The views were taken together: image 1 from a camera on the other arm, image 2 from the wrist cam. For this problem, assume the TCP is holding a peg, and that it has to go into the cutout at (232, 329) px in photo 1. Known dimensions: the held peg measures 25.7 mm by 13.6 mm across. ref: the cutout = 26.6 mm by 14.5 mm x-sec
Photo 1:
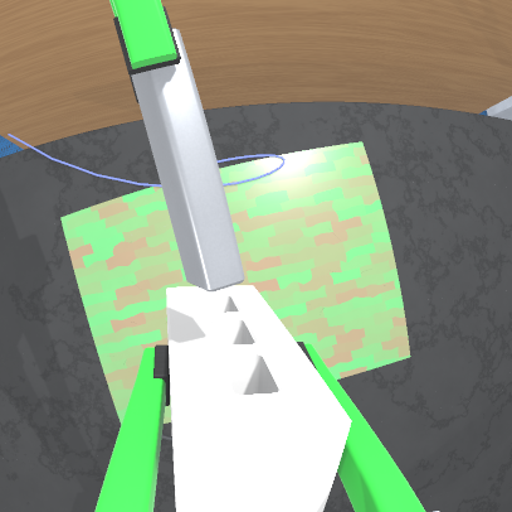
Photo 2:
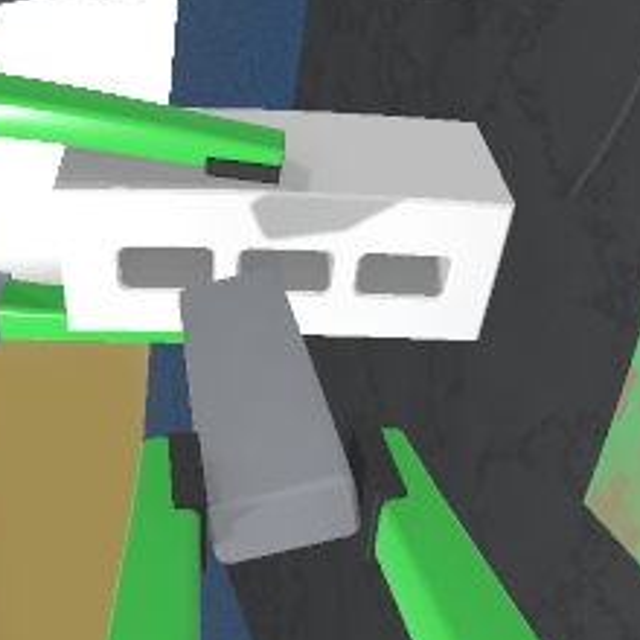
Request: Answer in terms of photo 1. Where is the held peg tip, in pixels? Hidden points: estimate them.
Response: x=214, y=282
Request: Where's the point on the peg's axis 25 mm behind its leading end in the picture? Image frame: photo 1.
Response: x=197, y=211
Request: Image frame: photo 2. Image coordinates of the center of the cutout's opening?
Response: x=286, y=272
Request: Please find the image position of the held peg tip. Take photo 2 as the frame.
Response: x=232, y=300
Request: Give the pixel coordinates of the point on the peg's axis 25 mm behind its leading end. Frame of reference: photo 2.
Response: x=243, y=347
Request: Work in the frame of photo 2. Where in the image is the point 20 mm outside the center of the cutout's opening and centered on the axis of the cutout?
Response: x=290, y=318
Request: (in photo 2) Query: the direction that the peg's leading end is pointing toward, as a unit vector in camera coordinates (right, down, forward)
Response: [-0.06, -0.55, 0.83]
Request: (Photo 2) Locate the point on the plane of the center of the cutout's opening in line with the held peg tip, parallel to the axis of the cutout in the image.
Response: x=231, y=242
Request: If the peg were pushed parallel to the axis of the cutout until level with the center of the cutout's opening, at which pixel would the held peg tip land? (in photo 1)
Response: x=213, y=347
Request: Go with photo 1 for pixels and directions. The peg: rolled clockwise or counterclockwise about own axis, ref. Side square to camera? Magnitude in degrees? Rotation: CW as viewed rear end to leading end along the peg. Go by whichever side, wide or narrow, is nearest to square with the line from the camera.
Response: 18 degrees counterclockwise
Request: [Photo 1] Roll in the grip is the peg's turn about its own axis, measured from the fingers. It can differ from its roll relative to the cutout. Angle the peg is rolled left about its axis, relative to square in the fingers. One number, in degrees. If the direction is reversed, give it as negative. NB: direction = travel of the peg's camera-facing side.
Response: -14
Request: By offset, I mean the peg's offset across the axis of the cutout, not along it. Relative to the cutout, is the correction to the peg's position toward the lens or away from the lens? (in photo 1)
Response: Away from the lens
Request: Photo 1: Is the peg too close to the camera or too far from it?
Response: Too close
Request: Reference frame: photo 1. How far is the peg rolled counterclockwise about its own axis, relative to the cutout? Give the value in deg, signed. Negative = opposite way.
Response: +14
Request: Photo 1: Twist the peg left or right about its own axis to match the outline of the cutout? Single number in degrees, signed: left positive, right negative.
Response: +14
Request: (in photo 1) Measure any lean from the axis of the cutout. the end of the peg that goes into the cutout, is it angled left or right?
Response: right
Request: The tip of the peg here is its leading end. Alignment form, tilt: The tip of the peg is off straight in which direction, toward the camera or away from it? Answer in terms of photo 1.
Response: The tip is off straight by 3° toward the camera.
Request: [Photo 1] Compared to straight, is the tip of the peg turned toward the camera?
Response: Yes
